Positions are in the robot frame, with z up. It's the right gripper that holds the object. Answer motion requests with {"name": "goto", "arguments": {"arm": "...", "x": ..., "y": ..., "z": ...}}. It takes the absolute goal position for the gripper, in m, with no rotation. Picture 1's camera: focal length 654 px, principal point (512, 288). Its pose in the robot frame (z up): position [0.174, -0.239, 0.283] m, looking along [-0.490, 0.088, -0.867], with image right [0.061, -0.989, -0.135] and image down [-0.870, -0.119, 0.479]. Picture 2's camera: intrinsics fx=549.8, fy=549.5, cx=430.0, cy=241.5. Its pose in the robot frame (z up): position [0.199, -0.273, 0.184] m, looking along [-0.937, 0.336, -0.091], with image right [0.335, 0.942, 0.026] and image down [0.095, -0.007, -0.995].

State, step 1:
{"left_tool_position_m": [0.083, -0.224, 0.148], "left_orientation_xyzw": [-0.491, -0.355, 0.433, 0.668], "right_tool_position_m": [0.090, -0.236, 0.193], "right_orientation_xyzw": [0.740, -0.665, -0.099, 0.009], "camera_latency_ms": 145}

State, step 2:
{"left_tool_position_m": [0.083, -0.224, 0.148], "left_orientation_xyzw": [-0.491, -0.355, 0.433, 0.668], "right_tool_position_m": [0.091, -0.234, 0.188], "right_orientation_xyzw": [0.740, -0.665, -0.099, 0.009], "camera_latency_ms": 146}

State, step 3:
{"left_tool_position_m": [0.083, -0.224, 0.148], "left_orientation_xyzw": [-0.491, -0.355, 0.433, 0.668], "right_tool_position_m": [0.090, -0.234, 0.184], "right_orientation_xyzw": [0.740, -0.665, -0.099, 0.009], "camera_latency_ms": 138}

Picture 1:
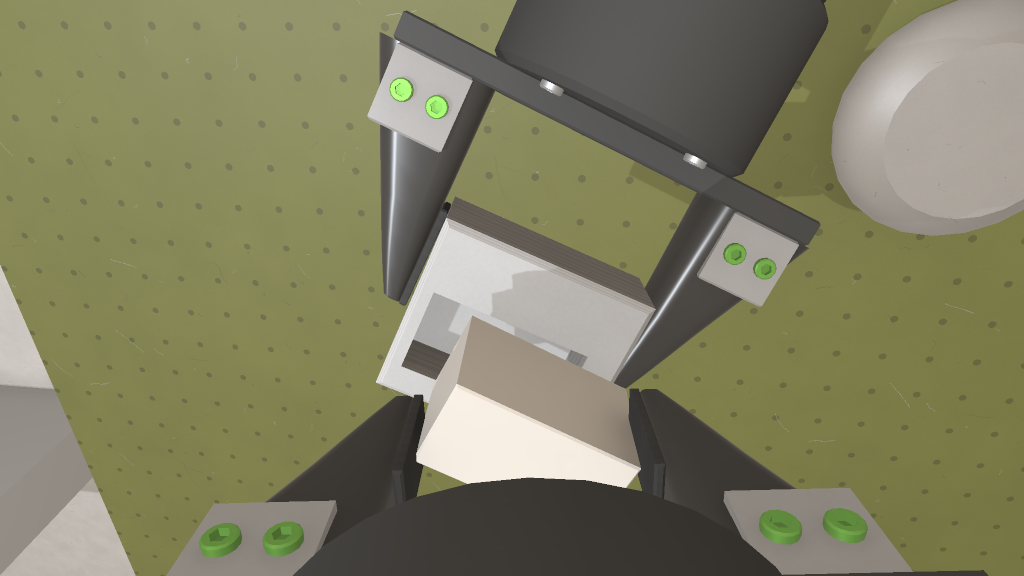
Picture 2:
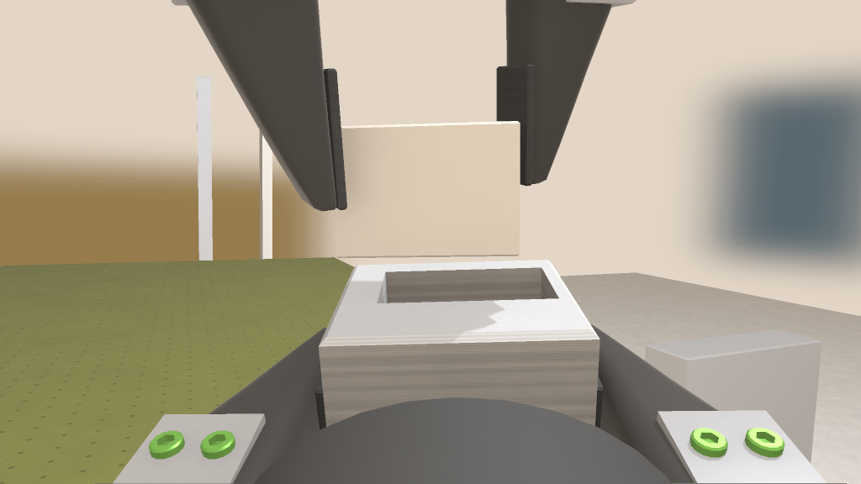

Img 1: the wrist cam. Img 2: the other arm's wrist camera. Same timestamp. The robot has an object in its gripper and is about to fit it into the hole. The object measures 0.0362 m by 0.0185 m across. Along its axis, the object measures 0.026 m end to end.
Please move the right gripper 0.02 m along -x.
{"name": "goto", "arguments": {"arm": "right", "x": 0.070, "y": -0.234, "z": 0.184}}

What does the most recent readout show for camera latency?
138 ms

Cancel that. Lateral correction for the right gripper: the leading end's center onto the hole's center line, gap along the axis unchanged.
{"name": "goto", "arguments": {"arm": "right", "x": 0.090, "y": -0.226, "z": 0.185}}
